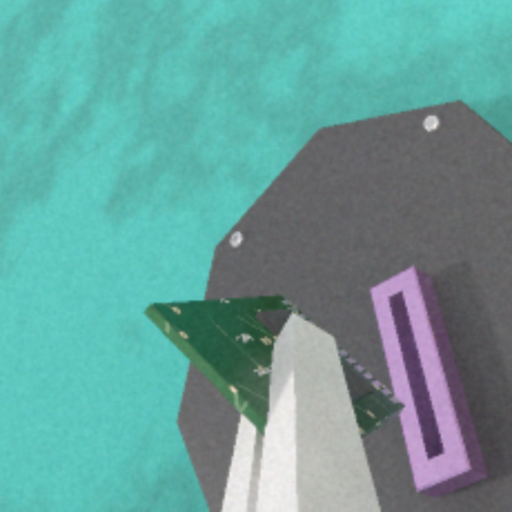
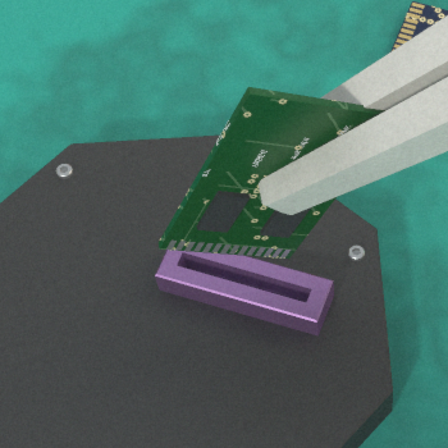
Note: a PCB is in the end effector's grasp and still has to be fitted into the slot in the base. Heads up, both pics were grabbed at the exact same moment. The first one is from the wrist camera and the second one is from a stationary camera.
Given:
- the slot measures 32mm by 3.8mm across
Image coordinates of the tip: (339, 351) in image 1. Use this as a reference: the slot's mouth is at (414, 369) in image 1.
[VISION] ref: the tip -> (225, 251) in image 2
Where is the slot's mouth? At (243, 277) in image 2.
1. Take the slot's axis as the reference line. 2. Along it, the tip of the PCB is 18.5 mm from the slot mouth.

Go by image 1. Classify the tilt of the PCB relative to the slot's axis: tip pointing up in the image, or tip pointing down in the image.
Up
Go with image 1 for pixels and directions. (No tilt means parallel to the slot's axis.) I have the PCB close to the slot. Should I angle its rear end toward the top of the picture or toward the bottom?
Top
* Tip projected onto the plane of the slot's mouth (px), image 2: (234, 294)
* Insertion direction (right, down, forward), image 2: [-0.02, 0.41, 0.91]
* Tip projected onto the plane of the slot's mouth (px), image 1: (393, 376)
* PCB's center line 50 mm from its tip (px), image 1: (226, 383)
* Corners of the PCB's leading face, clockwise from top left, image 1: (282, 295), (405, 405), (400, 413), (277, 301)
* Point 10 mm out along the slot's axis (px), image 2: (239, 254)
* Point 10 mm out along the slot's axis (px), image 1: (386, 355)
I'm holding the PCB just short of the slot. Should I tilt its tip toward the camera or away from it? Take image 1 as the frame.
Toward the camera.
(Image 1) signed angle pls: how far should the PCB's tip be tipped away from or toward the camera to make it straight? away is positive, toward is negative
-25.0°
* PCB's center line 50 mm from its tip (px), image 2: (322, 107)
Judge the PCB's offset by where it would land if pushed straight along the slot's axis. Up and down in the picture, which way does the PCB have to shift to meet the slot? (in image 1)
Up
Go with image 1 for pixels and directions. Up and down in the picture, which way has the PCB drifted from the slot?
Down
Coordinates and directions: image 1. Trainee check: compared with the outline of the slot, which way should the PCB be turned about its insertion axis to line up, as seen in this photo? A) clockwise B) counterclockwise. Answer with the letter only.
A
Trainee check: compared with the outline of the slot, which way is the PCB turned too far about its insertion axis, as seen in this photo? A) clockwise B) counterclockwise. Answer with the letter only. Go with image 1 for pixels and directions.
B
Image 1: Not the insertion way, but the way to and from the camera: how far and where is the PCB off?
3.9 mm too far from the camera
